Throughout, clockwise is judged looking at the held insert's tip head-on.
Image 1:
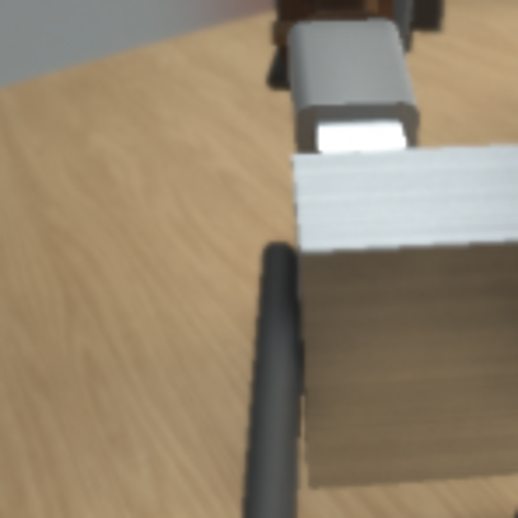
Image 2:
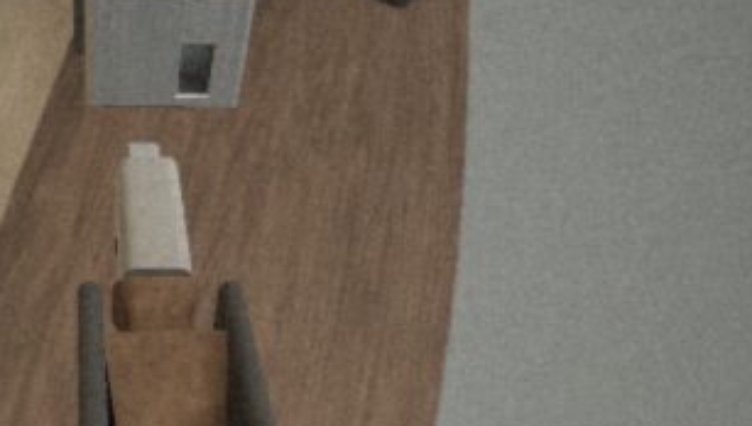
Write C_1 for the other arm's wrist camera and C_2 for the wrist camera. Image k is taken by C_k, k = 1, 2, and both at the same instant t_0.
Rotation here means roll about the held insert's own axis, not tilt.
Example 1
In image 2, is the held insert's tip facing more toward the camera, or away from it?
Away
